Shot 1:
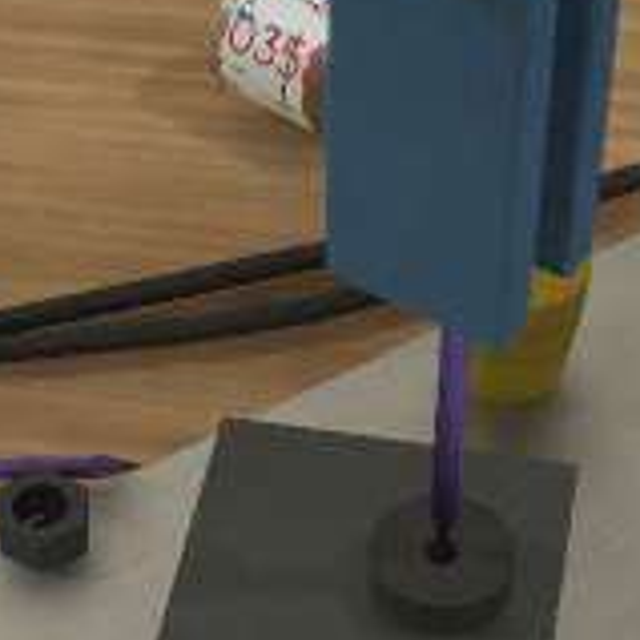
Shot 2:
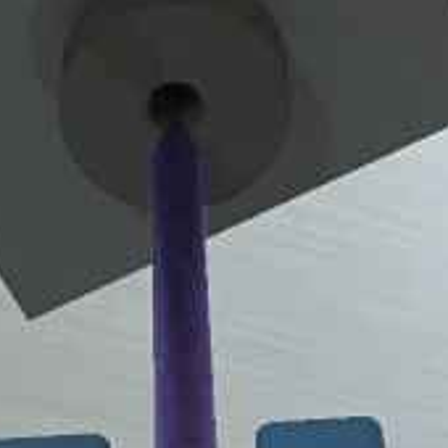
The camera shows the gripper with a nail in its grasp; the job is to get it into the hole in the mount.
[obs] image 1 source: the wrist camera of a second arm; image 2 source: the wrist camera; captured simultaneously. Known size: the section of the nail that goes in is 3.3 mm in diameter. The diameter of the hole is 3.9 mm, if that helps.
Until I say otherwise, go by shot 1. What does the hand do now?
It's lined up and straight, so guide it straight in.
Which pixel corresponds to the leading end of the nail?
[441, 541]
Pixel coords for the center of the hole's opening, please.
[442, 549]
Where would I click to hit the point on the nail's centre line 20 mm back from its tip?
[451, 416]
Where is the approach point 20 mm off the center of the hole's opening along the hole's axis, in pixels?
[451, 426]
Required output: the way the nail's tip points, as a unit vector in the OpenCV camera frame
[0.01, 0.68, 0.73]
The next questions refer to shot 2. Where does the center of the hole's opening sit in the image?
[175, 110]
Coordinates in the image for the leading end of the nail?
[174, 119]
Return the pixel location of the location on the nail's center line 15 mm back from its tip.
[179, 253]
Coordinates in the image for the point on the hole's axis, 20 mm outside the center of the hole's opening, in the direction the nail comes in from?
[179, 294]
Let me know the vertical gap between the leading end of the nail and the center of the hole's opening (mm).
1.3 mm
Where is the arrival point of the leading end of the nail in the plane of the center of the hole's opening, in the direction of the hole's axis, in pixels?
[174, 108]
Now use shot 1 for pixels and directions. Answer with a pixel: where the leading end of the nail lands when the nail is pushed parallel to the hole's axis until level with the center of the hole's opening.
[441, 548]
